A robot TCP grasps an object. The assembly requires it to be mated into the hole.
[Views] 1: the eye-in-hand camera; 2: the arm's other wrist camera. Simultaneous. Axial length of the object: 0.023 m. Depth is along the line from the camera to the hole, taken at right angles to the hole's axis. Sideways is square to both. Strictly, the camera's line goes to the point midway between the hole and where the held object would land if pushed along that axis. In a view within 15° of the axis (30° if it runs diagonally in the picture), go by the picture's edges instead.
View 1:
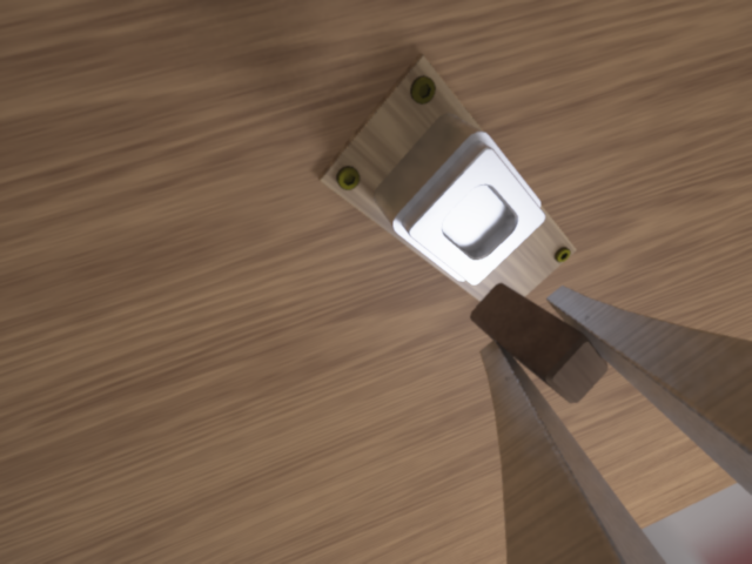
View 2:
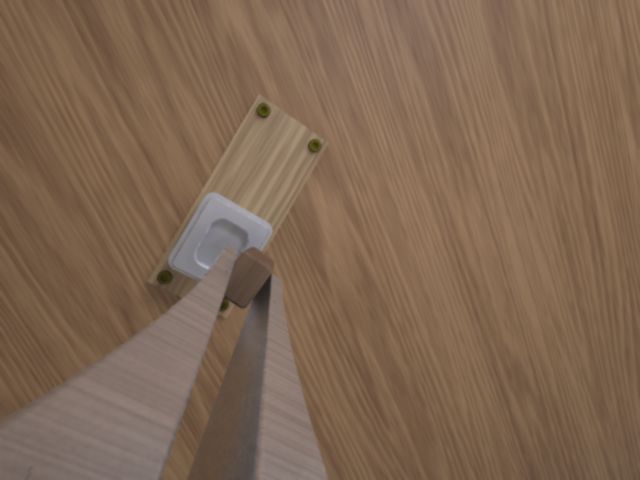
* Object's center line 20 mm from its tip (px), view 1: (568,364)
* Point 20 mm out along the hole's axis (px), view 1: (526,267)
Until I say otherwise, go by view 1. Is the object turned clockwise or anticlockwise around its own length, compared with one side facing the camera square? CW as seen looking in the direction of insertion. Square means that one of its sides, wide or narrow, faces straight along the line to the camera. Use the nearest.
Clockwise
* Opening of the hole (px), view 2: (222,246)
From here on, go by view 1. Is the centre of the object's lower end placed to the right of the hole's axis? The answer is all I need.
No
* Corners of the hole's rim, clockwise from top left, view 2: (217,215), (251,234), (227,277), (191,259)
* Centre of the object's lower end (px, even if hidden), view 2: (252,270)
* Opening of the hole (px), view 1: (481,225)
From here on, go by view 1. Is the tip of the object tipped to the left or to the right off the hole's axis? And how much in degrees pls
Left, 11 deg
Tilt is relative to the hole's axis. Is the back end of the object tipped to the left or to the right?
right
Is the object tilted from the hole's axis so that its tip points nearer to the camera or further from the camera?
Further
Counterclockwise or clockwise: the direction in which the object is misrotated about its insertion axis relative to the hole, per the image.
clockwise
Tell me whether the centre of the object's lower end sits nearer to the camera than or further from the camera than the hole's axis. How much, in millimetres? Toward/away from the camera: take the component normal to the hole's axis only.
Further, 1.1 mm
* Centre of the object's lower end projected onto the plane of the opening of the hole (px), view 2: (247,259)
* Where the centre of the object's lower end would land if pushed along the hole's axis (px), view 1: (450,257)
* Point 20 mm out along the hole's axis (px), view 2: (222,254)
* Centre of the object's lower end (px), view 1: (496,312)
